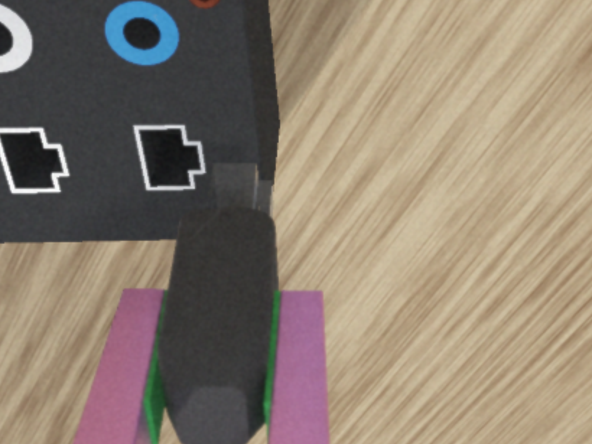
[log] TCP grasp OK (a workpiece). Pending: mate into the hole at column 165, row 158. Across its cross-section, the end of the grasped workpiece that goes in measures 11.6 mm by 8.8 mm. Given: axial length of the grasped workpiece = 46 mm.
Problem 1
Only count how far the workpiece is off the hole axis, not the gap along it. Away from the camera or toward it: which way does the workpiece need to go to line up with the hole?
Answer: away

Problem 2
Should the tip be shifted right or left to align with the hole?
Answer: Left

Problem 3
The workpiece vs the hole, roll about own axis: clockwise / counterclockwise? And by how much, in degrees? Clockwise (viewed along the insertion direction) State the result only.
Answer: Clockwise, 2°

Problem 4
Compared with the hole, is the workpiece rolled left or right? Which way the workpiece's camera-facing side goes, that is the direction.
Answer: Right

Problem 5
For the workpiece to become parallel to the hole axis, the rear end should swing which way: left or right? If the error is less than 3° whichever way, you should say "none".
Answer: none

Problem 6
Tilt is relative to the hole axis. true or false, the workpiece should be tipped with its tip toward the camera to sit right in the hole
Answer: true

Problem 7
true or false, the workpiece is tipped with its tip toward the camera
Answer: false

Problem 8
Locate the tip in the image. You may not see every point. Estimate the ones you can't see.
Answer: (237, 192)

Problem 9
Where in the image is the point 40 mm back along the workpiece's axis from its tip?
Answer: (215, 383)

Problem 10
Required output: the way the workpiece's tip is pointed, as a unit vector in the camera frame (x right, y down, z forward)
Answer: [-0.02, -0.64, 0.77]

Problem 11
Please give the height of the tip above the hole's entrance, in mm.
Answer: 11 mm

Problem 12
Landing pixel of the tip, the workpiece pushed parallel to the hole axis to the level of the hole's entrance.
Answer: (243, 149)

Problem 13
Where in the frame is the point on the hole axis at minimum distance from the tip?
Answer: (155, 200)
